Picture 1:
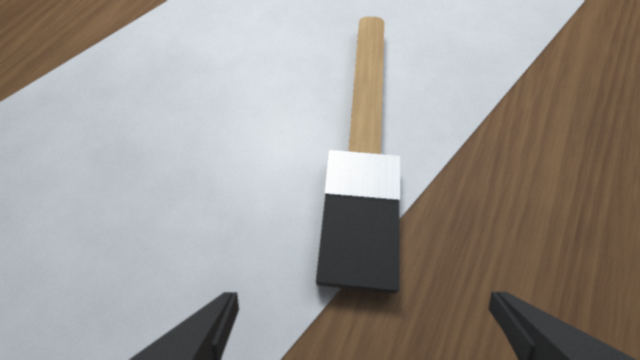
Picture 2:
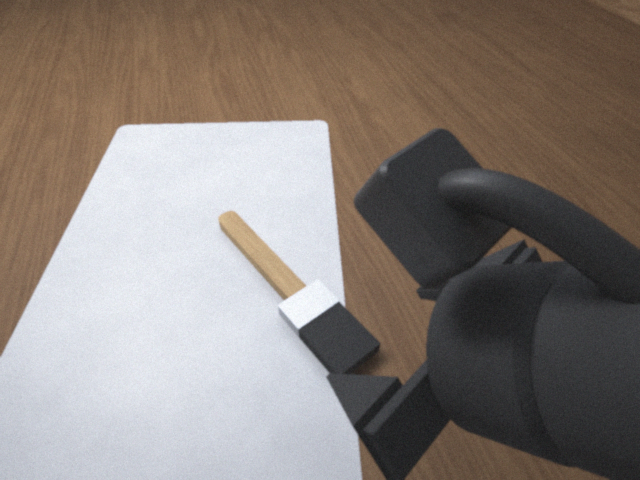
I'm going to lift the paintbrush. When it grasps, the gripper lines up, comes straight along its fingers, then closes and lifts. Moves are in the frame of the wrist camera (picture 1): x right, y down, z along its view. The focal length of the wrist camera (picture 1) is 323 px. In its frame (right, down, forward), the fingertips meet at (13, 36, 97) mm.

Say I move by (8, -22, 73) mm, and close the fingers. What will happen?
It's held firmly, and lifts cleanly.

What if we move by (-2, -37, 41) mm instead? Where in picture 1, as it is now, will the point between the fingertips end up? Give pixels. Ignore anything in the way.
(346, 178)
